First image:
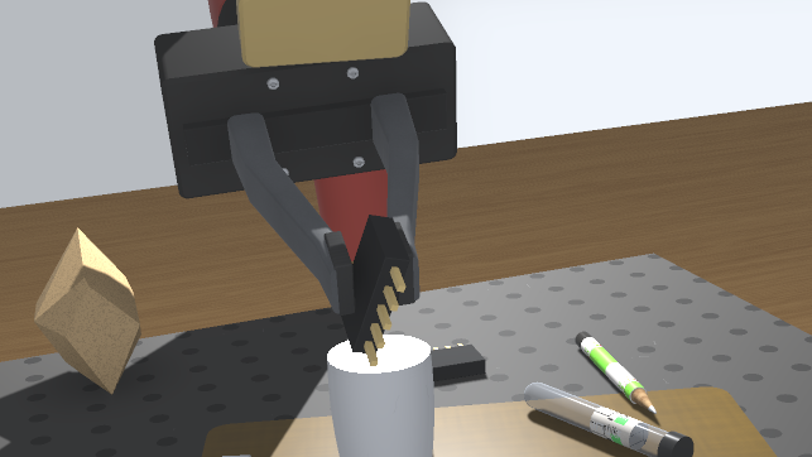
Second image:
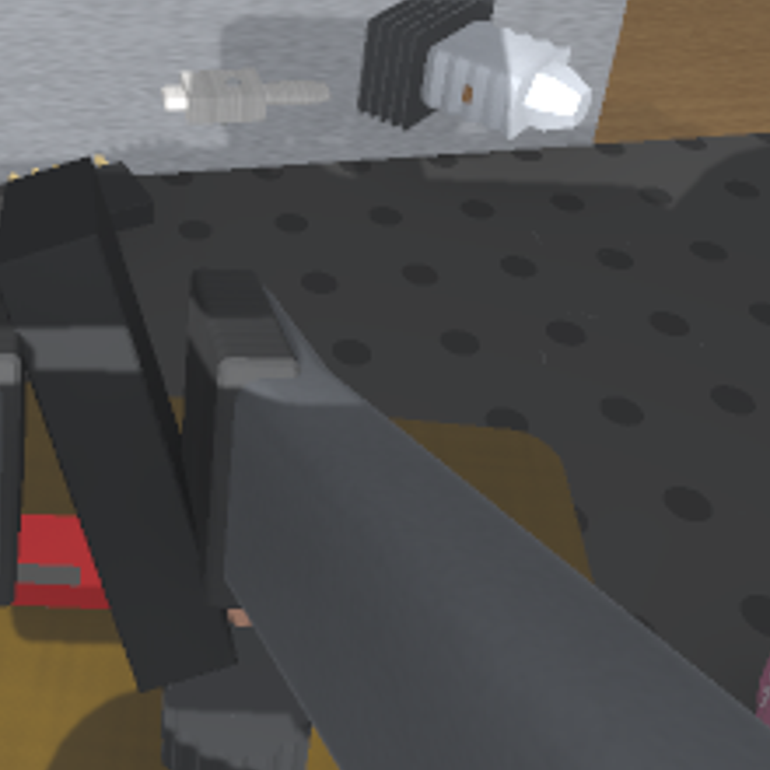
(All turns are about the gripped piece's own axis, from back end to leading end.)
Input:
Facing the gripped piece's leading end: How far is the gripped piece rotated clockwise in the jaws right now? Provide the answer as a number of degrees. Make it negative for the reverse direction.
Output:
20

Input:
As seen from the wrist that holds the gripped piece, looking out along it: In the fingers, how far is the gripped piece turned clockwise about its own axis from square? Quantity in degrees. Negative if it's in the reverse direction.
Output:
-20

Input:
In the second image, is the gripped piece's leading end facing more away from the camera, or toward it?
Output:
away
